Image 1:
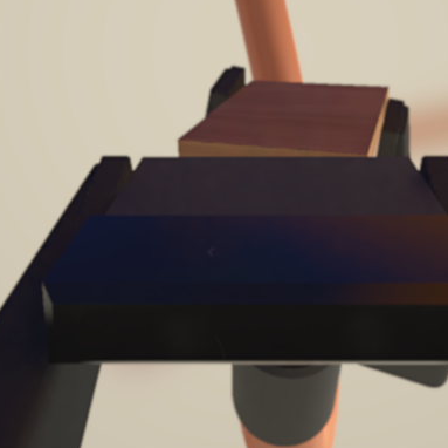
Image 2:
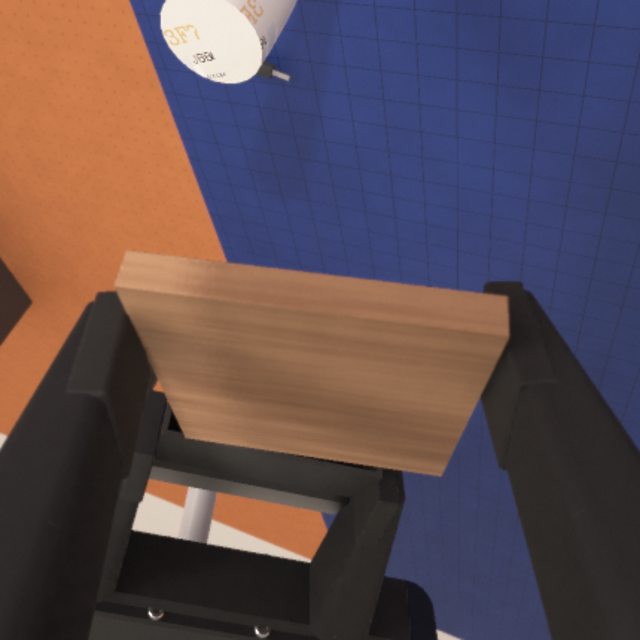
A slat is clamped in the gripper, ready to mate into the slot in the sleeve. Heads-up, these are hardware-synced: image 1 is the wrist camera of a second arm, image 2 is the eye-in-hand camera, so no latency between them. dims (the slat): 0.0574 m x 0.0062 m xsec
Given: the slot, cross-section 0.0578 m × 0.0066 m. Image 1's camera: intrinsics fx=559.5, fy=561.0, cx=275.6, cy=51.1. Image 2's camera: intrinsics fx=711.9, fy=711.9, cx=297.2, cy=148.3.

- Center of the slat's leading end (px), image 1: (268, 156)
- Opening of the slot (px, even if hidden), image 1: (276, 176)
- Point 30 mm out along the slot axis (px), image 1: (276, 133)
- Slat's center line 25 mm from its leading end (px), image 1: (289, 128)
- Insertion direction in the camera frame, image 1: [0.00, 0.18, -0.98]
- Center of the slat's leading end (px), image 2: (312, 442)
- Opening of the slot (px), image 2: (276, 438)
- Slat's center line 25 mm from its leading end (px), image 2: (311, 403)
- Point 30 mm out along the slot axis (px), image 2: (303, 408)
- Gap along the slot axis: 33.2 mm
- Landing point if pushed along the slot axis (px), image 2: (280, 471)
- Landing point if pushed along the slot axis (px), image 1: (266, 208)
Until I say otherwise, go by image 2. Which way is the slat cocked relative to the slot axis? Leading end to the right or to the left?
Right
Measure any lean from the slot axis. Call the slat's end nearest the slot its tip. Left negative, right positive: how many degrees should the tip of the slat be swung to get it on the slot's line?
-15°
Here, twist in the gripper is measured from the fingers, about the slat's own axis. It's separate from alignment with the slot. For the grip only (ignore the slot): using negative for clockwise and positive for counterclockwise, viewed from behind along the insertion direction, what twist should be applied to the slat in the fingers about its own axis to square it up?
9°
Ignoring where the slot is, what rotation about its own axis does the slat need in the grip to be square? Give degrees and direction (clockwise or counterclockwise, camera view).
9° counterclockwise
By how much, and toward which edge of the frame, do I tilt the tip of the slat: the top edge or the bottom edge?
4° toward the top edge
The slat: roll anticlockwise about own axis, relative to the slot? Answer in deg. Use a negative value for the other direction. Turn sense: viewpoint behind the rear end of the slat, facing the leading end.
-1
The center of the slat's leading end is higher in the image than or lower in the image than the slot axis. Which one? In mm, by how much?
8.3 mm lower
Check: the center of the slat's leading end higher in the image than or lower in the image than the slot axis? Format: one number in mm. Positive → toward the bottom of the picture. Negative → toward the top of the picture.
8.3
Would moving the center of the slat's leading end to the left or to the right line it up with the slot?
Left
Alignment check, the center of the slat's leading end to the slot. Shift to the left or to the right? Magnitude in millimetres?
1.2 mm left
